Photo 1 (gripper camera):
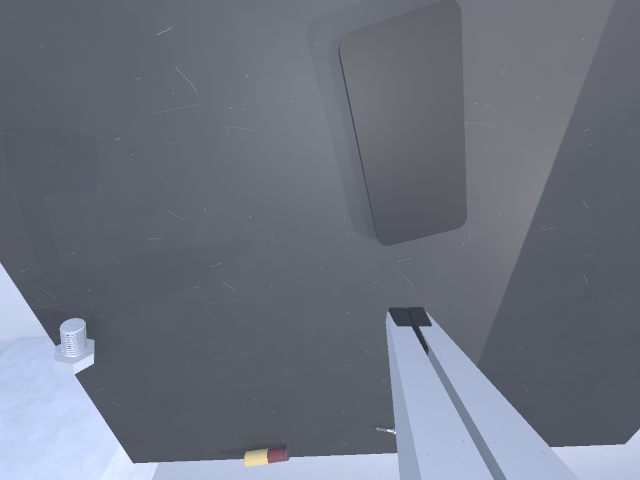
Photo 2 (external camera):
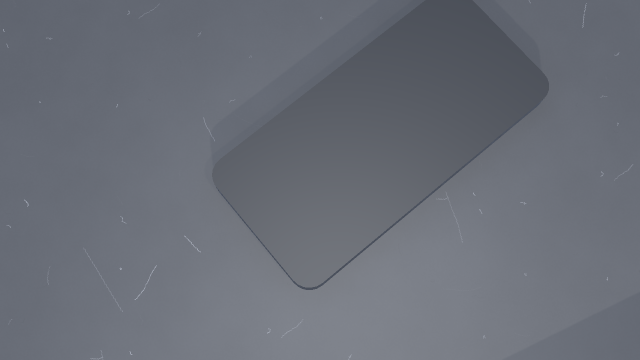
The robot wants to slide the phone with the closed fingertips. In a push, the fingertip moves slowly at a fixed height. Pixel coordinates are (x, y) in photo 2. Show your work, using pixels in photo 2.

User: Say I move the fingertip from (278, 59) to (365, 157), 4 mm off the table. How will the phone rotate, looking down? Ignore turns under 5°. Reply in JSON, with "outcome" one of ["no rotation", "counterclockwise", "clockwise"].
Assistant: Center of mass: (382, 131)
Looking along the push, its line passes 15 mm right of the center of mass.
Pushing on the right turns it counterclockwise.
Answer: {"outcome": "counterclockwise"}
